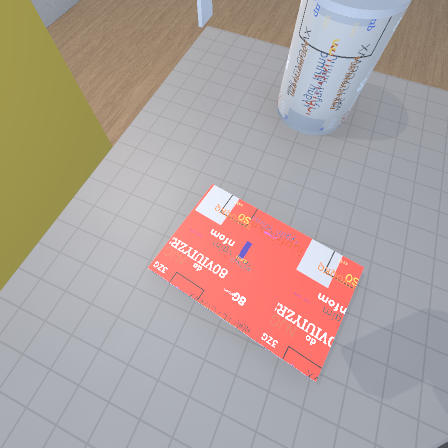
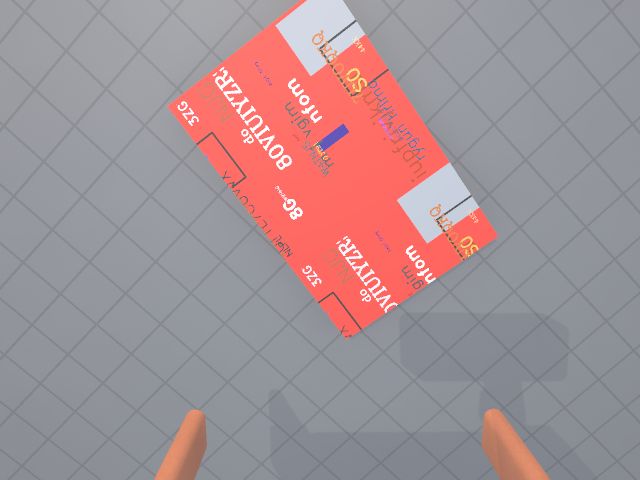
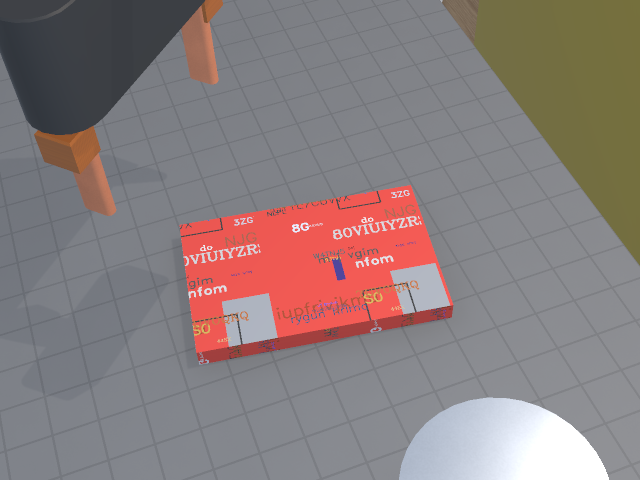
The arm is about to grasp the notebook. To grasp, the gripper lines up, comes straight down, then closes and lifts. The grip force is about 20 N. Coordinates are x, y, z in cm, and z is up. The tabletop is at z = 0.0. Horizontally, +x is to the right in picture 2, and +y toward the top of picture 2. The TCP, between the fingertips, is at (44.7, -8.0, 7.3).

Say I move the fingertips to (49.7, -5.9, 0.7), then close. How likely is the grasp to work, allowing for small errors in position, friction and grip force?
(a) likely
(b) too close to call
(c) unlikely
c
